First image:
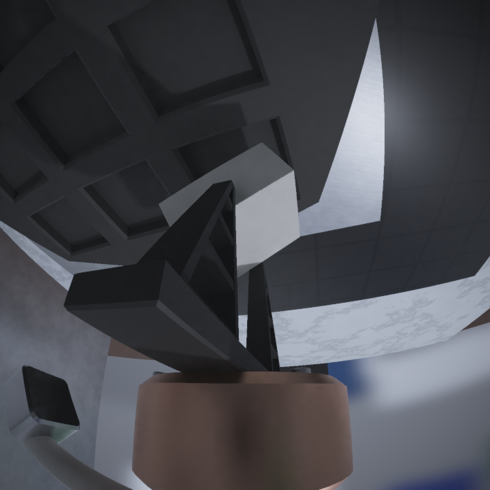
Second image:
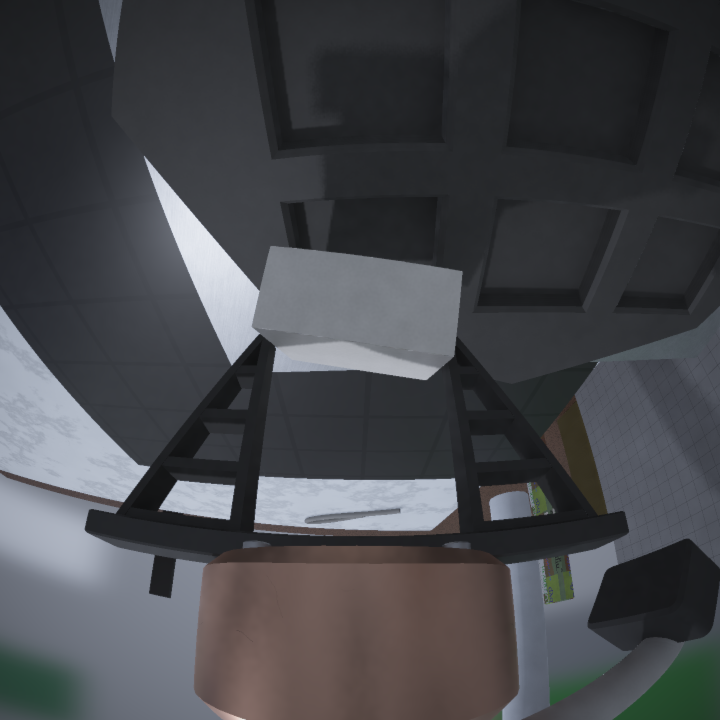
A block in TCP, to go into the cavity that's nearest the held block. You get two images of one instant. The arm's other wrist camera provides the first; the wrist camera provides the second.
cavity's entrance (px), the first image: (240, 174)
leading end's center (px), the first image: (227, 206)
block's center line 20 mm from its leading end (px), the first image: (249, 236)
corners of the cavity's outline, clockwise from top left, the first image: (176, 150), (275, 120), (297, 197), (215, 216)
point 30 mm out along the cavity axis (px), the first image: (239, 216)
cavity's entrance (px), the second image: (367, 262)
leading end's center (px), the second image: (366, 288)
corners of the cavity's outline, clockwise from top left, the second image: (287, 206), (442, 200), (432, 310), (308, 314)
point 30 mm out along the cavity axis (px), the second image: (368, 323)
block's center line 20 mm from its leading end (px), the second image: (356, 353)
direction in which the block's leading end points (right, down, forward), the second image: [0.16, -0.98, 0.15]
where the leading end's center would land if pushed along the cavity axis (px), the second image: (366, 247)
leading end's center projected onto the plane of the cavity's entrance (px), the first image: (229, 177)
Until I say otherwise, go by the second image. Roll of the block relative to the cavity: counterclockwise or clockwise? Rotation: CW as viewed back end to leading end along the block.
clockwise
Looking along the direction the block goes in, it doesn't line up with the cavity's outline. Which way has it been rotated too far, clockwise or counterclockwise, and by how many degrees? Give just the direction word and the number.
clockwise 4
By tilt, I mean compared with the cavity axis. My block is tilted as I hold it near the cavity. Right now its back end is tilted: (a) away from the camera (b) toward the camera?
a
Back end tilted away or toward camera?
away
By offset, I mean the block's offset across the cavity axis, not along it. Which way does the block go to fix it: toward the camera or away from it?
Away from the camera, 6.4 mm.
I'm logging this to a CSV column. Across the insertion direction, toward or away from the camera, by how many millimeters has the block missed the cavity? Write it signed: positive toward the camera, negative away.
6.4
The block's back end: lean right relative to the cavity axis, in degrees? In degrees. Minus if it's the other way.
-9
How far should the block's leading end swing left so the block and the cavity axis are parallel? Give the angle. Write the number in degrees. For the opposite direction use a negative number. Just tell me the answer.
9
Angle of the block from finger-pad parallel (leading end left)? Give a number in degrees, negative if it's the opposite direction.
-9
